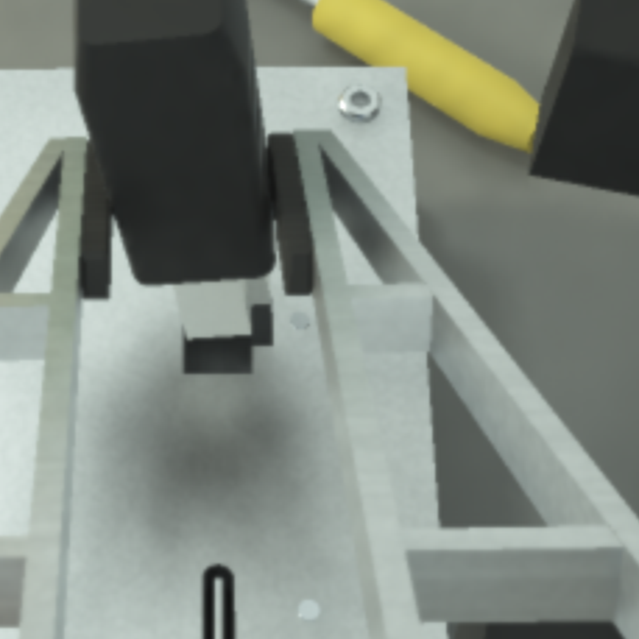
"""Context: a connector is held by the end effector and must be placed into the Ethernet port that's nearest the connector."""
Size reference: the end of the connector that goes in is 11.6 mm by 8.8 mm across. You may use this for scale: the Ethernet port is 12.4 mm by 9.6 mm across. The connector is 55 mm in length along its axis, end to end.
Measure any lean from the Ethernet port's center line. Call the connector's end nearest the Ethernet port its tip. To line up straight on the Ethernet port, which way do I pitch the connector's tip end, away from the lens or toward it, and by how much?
Toward the lens, 2°
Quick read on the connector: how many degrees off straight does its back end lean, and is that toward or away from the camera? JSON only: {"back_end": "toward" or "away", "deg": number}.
{"back_end": "toward", "deg": 2}
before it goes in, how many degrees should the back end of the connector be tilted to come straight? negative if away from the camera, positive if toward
-2°
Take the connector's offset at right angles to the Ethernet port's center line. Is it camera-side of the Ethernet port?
No.
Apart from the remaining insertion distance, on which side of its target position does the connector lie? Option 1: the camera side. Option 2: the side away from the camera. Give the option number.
2
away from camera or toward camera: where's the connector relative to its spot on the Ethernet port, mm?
away from camera, 1.7 mm
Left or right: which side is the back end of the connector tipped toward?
Left
